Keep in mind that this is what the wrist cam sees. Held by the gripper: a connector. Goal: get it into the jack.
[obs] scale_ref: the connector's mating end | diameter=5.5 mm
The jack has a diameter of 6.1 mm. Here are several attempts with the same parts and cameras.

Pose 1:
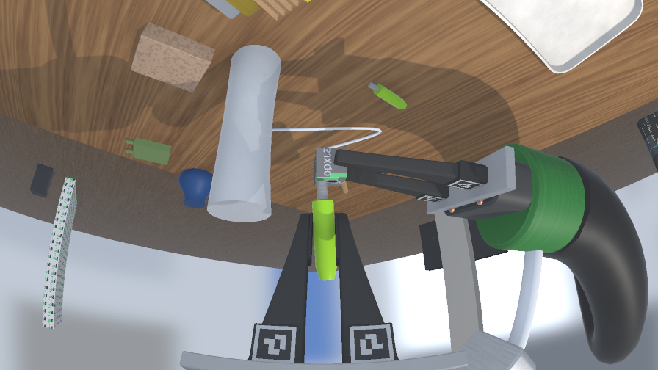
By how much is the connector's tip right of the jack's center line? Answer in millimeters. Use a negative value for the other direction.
-5.7

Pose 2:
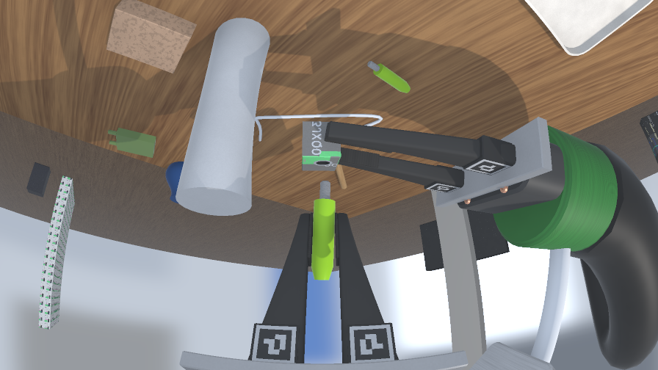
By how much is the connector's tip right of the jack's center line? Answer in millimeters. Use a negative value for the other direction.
1.2

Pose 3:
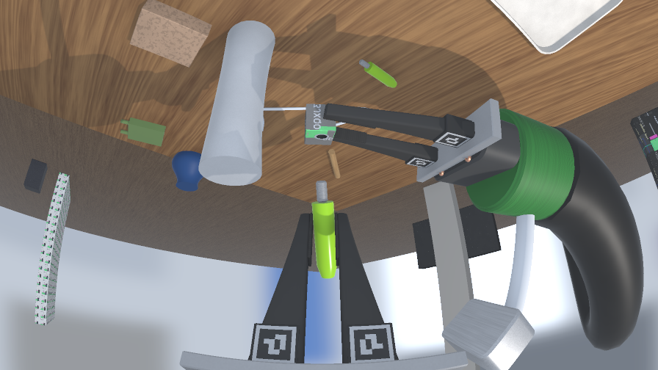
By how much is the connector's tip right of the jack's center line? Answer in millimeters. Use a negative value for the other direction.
-0.4

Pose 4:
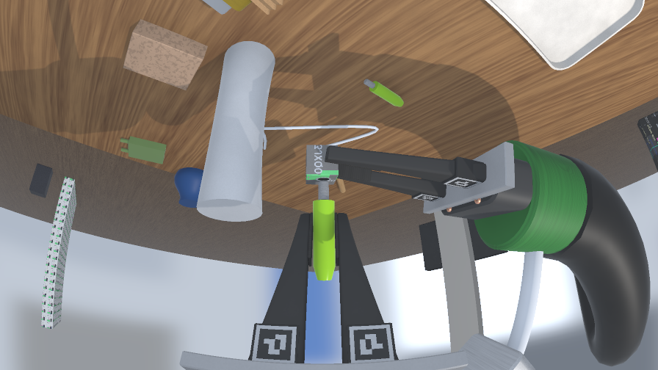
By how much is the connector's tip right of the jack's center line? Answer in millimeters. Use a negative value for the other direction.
0.0

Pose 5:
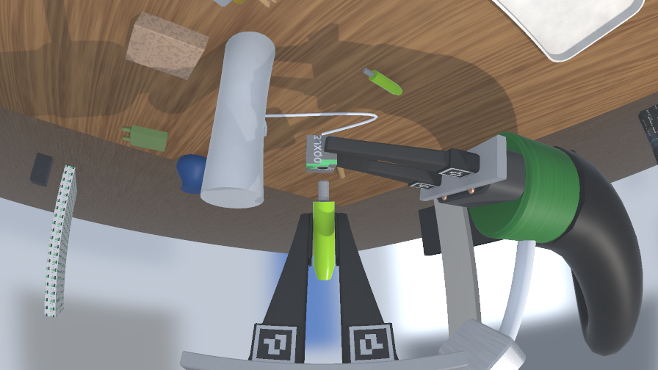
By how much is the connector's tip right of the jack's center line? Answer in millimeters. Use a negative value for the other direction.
0.5

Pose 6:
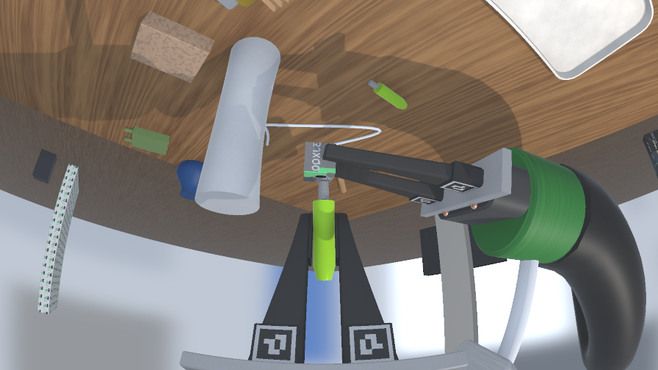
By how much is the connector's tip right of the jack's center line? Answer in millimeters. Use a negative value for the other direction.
1.6

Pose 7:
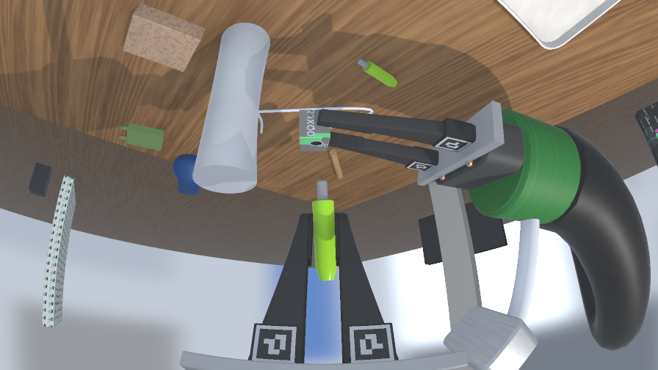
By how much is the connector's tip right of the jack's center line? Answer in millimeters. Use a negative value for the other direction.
2.7

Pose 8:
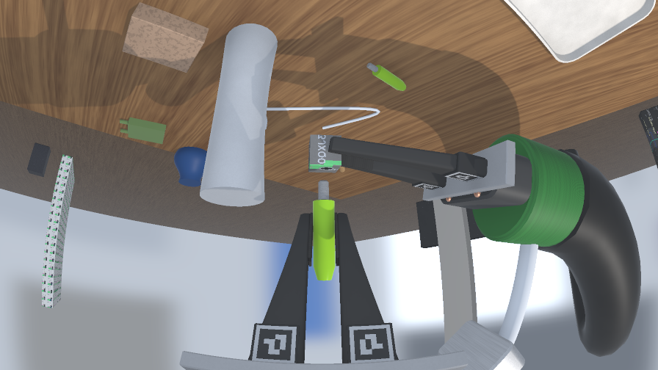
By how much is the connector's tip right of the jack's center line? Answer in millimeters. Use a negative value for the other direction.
-1.5
